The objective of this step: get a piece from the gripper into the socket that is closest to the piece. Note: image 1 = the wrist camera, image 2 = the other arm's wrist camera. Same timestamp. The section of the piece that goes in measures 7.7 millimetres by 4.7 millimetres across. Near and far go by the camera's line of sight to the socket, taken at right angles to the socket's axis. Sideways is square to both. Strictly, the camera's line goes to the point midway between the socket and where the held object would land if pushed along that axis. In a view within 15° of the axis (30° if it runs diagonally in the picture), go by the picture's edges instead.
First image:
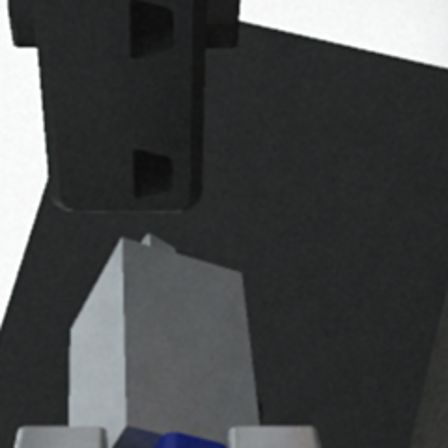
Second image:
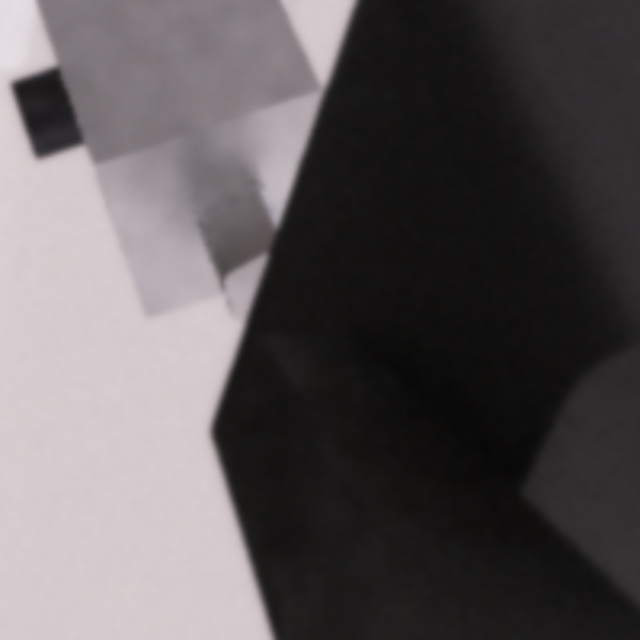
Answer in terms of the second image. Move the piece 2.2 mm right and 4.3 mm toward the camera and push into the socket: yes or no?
No. Tilt the piece's back end 2° right, pivoting on its tip. Turn it 24° counterclockwise, as seen from its back end. Then make that move, and push it straight in.
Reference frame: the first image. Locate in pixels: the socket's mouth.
(152, 174)
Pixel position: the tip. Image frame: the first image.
(152, 258)
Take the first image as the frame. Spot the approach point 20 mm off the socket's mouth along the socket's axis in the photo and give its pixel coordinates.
(151, 283)
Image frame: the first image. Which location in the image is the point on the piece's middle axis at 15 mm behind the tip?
(156, 346)
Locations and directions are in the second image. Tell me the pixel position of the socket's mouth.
(325, 355)
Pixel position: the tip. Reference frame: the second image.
(263, 289)
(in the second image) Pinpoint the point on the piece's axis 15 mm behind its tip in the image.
(202, 140)
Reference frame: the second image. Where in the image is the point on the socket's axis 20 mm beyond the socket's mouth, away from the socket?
(245, 139)
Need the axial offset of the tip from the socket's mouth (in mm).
10.5
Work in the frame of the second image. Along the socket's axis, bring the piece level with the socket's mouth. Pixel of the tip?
(305, 408)
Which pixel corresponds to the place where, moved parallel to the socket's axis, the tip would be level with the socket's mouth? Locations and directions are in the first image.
(153, 203)
